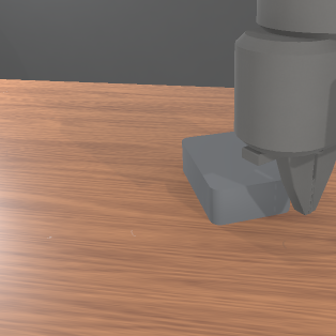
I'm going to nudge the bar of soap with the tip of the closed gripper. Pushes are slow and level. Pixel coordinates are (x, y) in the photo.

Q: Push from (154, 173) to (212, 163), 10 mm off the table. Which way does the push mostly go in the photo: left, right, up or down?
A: right

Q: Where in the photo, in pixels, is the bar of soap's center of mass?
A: (232, 172)

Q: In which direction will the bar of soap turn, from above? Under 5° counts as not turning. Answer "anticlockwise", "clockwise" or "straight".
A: clockwise
